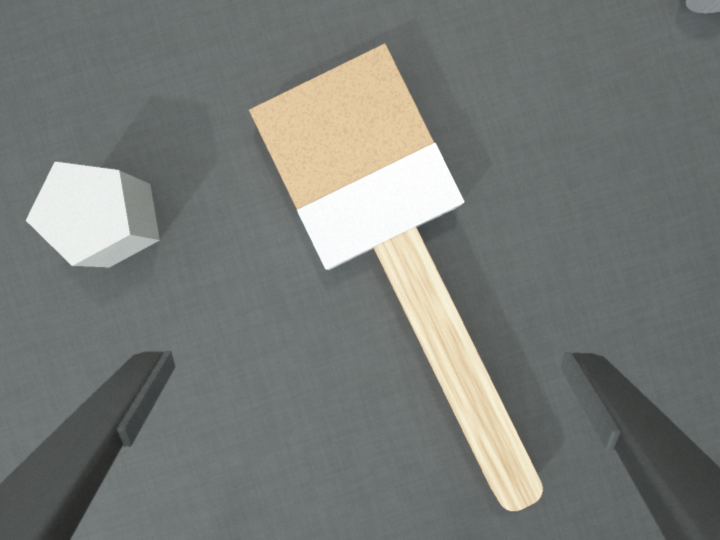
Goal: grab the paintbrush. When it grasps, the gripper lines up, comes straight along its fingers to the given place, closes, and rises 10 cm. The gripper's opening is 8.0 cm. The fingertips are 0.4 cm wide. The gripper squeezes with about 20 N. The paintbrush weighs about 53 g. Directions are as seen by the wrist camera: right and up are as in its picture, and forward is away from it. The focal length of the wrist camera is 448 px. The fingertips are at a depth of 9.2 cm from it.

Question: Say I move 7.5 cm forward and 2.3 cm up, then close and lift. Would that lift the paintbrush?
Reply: No.
